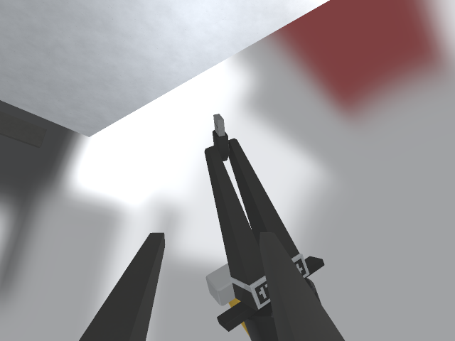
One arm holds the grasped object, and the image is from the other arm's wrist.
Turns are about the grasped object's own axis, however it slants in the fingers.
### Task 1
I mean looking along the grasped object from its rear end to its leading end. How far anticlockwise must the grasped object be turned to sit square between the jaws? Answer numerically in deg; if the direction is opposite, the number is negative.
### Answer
-18
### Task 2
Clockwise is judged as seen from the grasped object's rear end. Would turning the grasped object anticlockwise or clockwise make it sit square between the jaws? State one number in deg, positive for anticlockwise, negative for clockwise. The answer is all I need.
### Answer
-18
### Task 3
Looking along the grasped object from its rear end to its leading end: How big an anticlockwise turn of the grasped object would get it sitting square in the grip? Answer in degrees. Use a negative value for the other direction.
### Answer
-18
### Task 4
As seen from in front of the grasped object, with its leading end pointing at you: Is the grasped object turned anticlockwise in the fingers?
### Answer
no
